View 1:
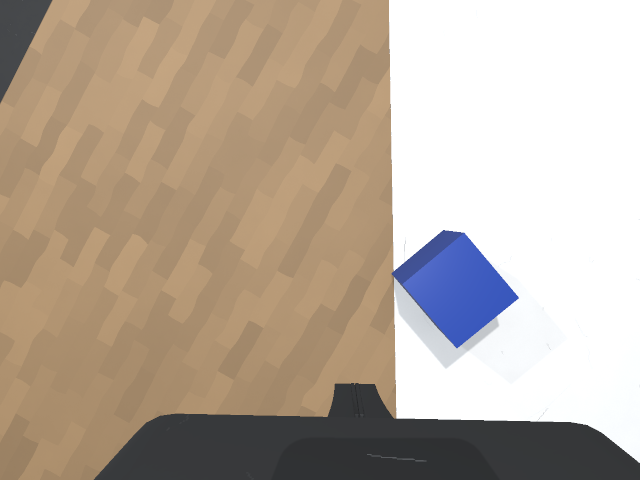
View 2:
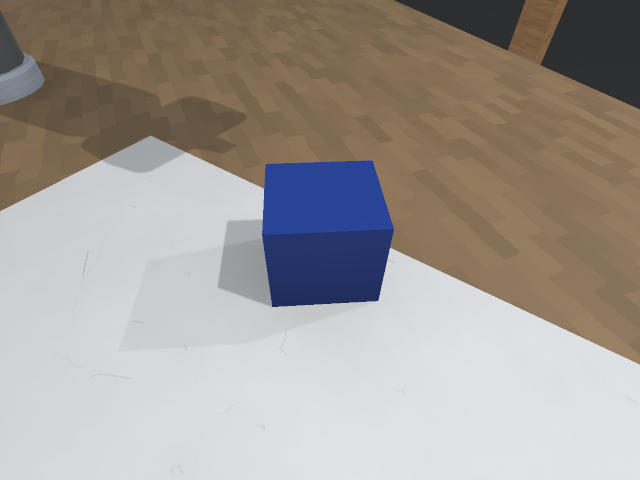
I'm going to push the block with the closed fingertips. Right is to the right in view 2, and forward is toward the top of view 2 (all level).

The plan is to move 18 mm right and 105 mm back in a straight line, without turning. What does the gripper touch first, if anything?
Nothing
